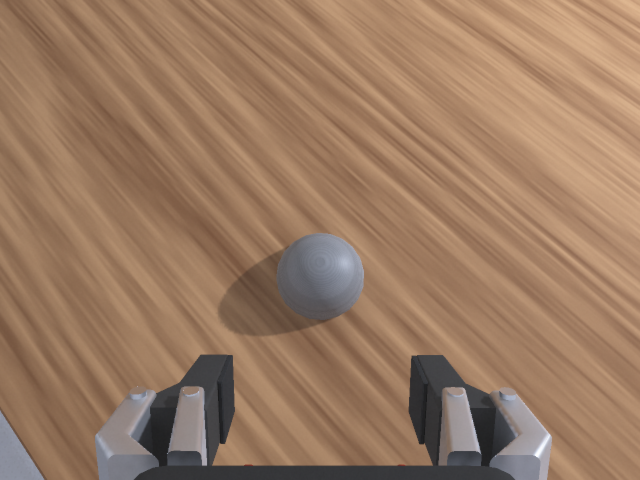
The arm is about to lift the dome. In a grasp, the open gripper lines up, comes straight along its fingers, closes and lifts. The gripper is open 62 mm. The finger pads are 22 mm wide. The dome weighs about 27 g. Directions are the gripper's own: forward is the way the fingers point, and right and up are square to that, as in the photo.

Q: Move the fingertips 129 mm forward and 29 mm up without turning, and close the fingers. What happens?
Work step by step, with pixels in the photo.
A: Open fingertips: [269, 229] and [371, 230]
Their height above the table: 25 mm
Way in: clear.
The fingers overlap it by 10 mm from their tips.
They meet a corner or a slope.
That's too steep for friction to hold.
Answer: It slips out of the fingers as they lift.
